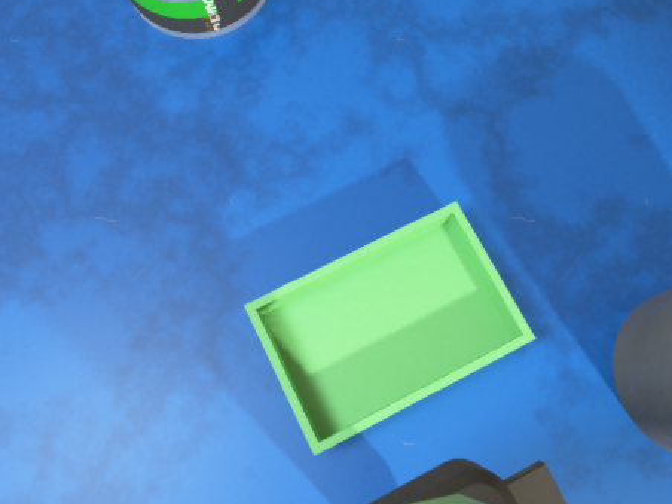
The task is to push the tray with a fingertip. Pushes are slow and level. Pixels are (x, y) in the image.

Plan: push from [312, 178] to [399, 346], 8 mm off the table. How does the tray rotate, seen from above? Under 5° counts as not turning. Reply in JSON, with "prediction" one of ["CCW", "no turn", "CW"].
{"prediction": "no turn"}
